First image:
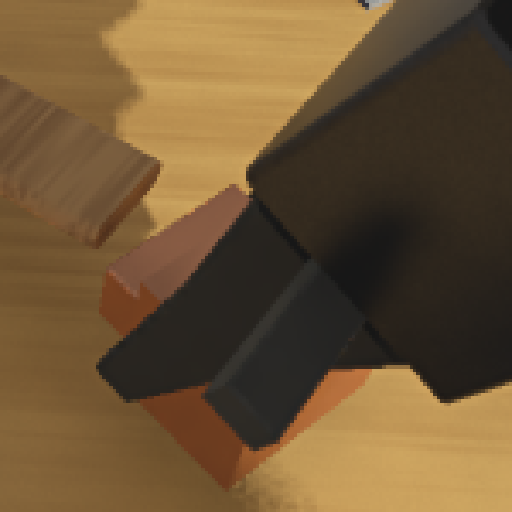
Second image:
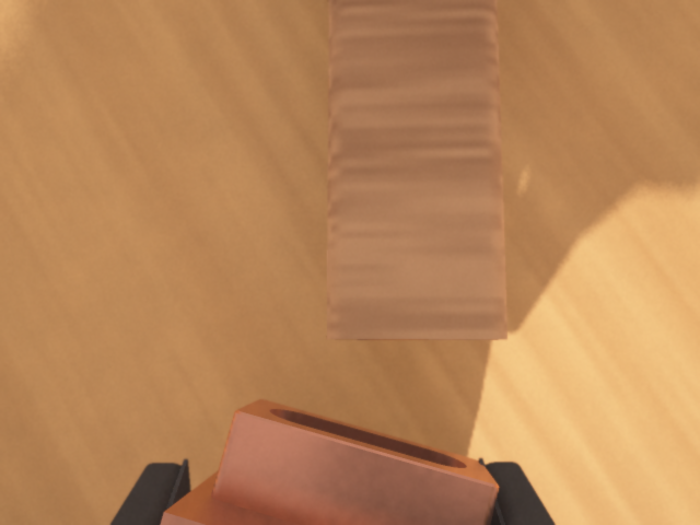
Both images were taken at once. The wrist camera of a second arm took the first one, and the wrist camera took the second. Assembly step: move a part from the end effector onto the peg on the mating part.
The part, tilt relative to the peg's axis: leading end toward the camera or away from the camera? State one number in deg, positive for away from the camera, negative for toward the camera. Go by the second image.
-0.6
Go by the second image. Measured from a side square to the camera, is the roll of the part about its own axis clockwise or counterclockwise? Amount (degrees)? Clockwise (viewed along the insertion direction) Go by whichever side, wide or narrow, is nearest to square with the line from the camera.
0.3 degrees clockwise
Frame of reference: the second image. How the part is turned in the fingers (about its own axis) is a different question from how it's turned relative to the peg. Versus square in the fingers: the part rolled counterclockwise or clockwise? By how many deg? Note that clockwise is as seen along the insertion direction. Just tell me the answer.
5.0 degrees counterclockwise
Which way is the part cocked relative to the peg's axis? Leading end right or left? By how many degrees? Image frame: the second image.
15.0 degrees right
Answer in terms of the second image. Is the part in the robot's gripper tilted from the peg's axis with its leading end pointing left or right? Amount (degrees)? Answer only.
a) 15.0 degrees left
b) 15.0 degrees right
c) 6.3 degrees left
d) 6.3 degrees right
b
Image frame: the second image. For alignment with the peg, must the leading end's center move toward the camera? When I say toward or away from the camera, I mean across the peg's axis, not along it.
No
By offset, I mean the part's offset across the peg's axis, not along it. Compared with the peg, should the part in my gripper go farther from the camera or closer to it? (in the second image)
It should go farther from the camera.
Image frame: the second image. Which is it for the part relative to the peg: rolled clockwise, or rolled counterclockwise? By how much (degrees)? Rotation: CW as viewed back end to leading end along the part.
1.1 degrees clockwise
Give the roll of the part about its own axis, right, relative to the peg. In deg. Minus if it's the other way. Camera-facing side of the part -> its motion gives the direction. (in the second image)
1.1
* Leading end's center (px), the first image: (166, 248)
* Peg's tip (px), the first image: (128, 205)
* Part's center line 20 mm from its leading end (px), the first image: (237, 316)
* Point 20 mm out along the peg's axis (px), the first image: (212, 252)
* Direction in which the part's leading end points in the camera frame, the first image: [-0.62, -0.68, 0.40]
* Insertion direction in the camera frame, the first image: [-0.80, -0.51, 0.31]
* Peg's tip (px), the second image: (416, 339)
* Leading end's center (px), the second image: (366, 437)
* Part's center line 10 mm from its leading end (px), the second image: (347, 512)
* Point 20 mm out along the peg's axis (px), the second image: (417, 488)
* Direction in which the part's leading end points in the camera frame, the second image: [0.26, -0.96, 0.10]
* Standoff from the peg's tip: 13.0 mm
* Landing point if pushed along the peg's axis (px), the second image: (366, 339)
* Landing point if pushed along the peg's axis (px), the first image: (110, 217)
